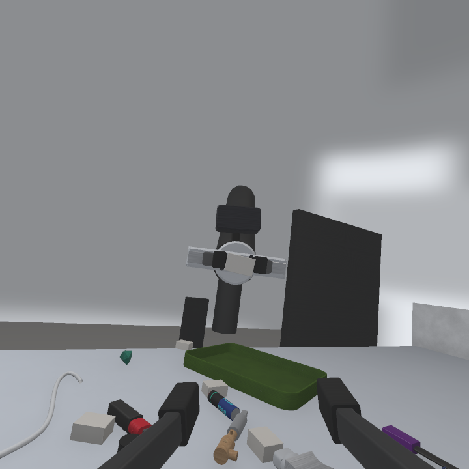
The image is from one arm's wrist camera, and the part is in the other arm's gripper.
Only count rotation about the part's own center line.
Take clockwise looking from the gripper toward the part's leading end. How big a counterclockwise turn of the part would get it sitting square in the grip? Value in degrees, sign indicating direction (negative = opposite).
-6.0
